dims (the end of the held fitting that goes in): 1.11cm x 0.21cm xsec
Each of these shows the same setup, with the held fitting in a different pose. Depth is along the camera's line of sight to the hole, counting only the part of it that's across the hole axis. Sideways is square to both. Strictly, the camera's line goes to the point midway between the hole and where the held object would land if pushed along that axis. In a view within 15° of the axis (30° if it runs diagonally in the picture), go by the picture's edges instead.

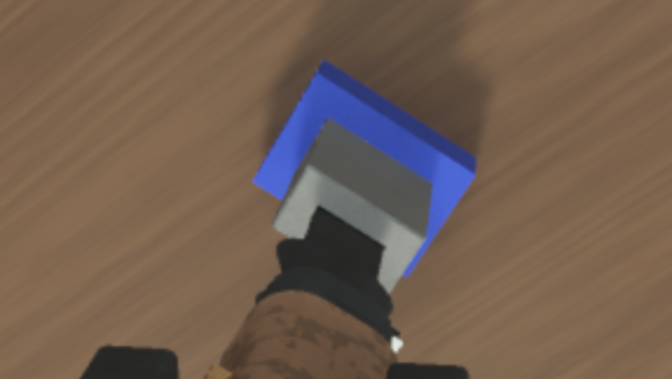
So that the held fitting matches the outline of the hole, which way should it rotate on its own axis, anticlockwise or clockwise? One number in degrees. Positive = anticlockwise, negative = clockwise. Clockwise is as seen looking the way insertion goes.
0
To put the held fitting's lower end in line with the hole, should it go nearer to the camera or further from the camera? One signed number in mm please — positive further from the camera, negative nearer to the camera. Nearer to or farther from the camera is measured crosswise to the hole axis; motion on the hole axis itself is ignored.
0.2

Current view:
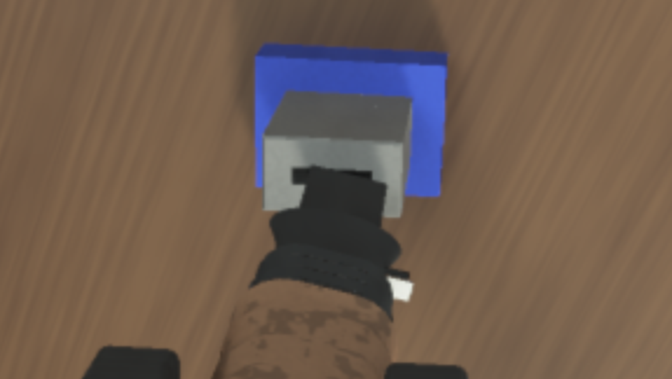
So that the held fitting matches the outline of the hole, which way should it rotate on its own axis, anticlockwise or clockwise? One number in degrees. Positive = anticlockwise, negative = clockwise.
12

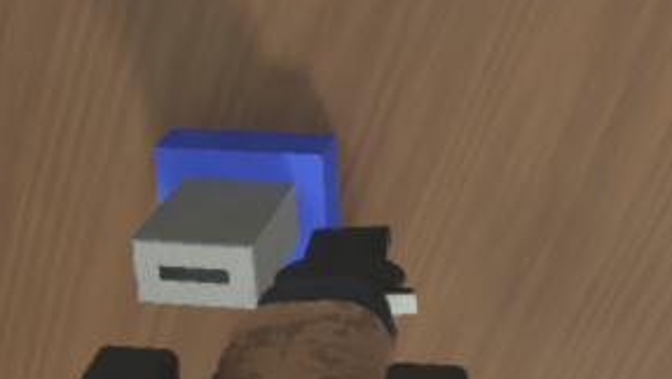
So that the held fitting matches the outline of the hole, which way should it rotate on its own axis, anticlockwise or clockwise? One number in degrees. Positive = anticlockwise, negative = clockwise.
-3
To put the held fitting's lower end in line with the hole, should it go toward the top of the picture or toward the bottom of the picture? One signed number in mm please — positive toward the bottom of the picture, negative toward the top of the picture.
13.7

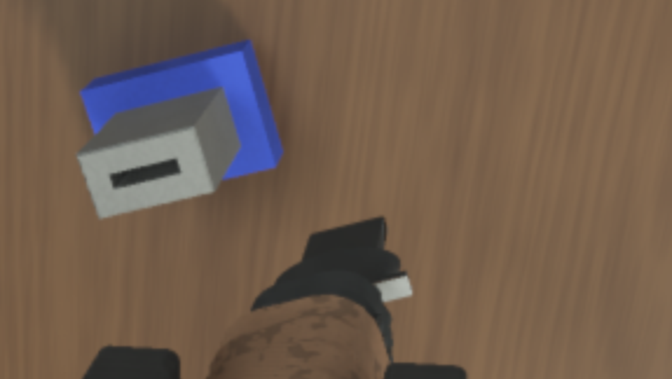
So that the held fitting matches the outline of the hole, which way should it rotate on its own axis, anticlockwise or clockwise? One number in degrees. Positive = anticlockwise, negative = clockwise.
-1

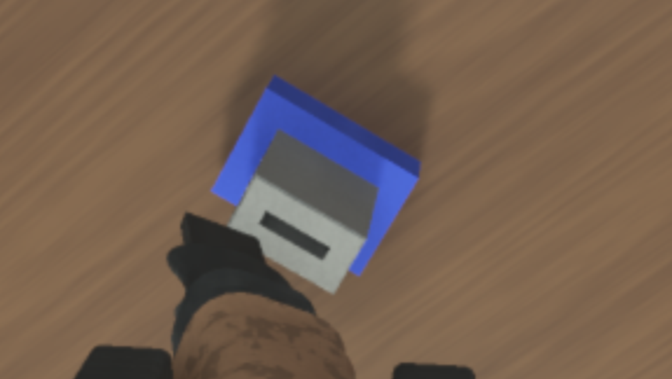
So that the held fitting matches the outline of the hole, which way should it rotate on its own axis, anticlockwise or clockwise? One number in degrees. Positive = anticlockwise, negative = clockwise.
-6
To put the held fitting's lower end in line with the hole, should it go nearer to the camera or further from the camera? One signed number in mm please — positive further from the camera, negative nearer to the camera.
2.4

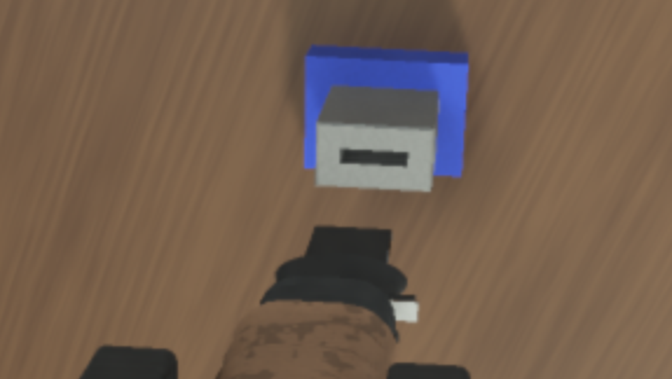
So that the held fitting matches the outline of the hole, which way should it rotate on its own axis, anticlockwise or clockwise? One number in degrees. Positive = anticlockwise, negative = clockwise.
0
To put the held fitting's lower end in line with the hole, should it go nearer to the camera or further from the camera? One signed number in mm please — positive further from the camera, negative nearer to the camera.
0.0

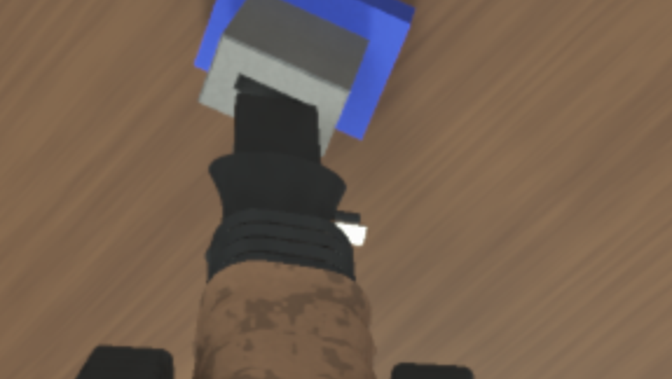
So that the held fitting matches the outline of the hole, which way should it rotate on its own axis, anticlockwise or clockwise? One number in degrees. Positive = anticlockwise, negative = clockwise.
-10
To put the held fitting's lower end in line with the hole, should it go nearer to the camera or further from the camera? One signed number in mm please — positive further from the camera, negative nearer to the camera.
3.8

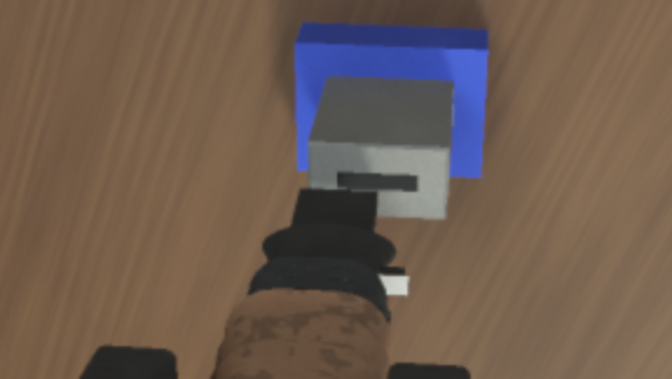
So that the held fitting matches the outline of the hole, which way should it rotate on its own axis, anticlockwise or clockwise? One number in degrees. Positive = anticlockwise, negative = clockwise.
1
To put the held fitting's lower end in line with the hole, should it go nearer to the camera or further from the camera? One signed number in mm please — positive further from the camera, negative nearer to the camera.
-2.7
